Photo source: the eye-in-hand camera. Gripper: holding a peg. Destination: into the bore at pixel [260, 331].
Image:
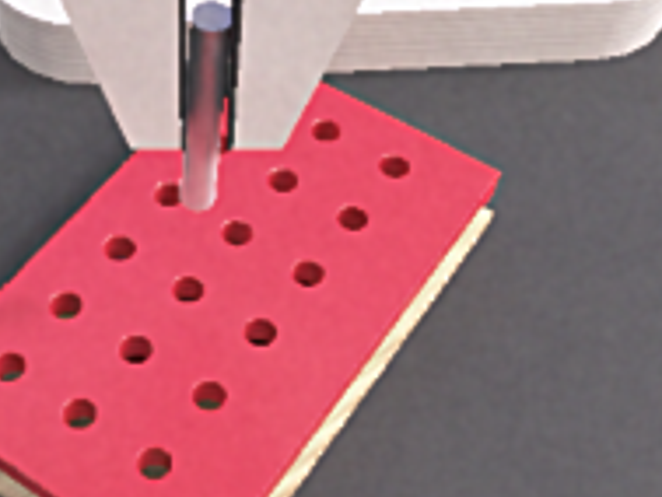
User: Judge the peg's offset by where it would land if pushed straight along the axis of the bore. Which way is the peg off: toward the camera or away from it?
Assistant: Away from the camera, 10.5 mm.

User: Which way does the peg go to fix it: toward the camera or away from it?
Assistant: Toward the camera, 10.5 mm.

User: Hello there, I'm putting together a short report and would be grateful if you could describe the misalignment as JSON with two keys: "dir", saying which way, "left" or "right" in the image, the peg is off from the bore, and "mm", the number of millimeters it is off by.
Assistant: {"dir": "left", "mm": 13.1}

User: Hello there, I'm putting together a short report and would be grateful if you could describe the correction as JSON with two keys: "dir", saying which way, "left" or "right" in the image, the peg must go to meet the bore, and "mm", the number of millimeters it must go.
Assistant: {"dir": "right", "mm": 13.1}

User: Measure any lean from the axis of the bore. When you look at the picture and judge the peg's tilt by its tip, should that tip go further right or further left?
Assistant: The tip should go further right.

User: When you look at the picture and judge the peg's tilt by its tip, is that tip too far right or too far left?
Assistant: The tip is too far left.
